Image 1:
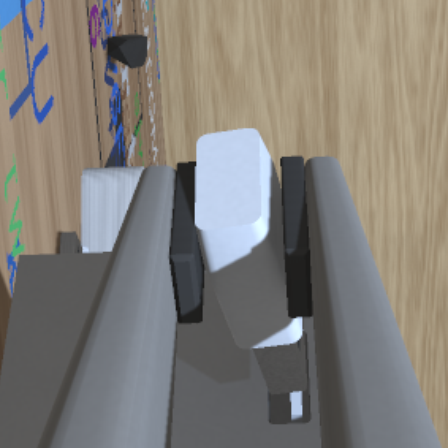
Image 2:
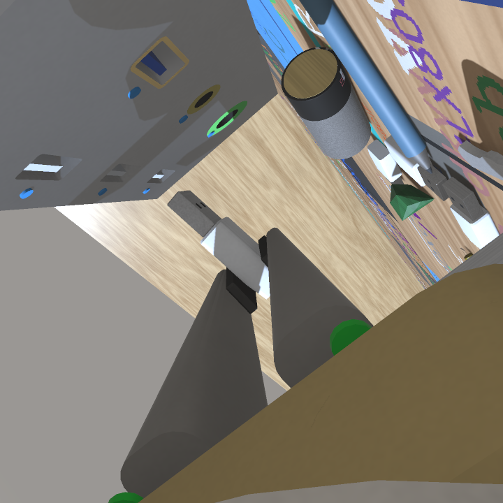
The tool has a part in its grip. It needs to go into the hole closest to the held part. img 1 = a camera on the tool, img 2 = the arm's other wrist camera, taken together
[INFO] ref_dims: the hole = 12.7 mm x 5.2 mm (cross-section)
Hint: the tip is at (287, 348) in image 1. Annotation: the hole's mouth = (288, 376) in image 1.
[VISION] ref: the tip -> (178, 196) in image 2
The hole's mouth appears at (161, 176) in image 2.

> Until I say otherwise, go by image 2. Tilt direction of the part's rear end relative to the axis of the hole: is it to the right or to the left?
right
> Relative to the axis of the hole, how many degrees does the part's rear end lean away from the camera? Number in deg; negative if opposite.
-1
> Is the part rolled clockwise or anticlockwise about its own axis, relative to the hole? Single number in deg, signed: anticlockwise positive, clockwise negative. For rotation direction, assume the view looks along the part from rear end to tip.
1
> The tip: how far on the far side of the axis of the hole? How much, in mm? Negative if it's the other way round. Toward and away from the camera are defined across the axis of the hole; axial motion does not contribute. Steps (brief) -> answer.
Image 2: tip at (178, 196), hole at (161, 176)
Image 1: tip at (287, 348), hole at (288, 376)
Let g be the gap along the axis, d the offset away from image 2's camera, and s the offset to the right in image 2
s ≈ 0.0 mm
In image 2 it looks 6.5 mm out along the axis: 0.98 g + 0.2 d = 6.5
In image 1 it looks 3.2 mm out along the axis: 0.47 g + 0.86 d + 0.2 s = 3.2
Solving: g = 6.6 mm, d = 0.1 mm
Answer: 0.1
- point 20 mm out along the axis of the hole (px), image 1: (283, 289)
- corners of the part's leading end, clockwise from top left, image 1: (267, 308), (303, 303), (308, 391), (270, 396)
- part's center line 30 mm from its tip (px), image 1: (234, 197)
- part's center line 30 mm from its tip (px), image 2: (266, 276)
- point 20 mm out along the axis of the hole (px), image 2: (212, 238)
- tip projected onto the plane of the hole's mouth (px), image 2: (161, 176)
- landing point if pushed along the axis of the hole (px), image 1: (288, 375)
